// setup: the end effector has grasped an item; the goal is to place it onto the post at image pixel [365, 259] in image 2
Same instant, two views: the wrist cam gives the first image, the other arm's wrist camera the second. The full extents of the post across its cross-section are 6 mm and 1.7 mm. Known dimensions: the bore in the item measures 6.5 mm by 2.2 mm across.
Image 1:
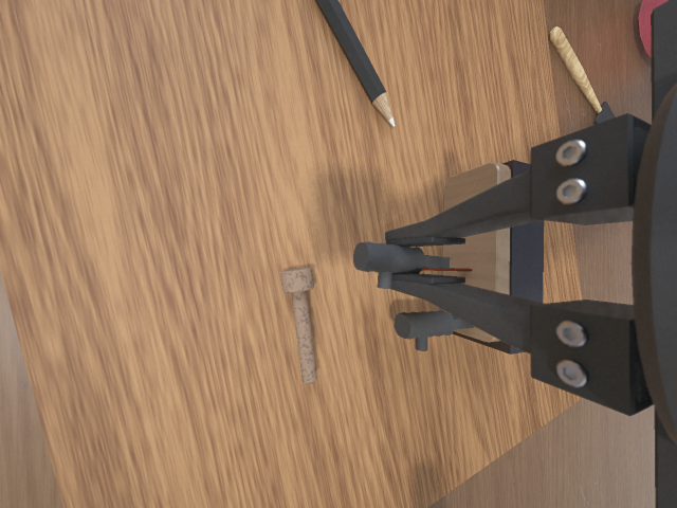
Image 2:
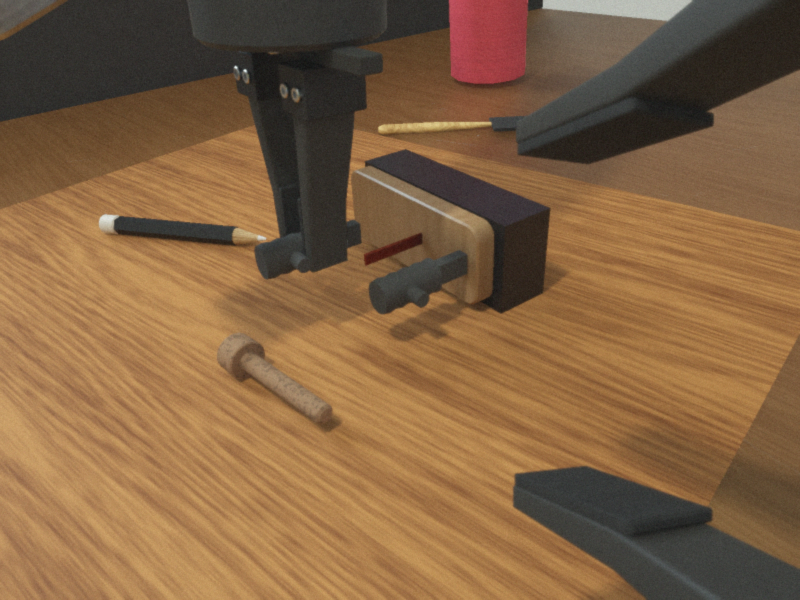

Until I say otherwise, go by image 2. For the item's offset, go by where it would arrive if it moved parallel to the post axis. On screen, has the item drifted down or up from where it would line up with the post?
Up

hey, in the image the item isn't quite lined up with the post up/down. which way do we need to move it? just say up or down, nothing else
down

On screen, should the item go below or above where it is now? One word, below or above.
below

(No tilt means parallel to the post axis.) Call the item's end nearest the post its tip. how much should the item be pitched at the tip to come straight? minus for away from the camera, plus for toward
-1.6°

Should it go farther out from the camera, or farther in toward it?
Farther out from the camera, 3.9 mm.
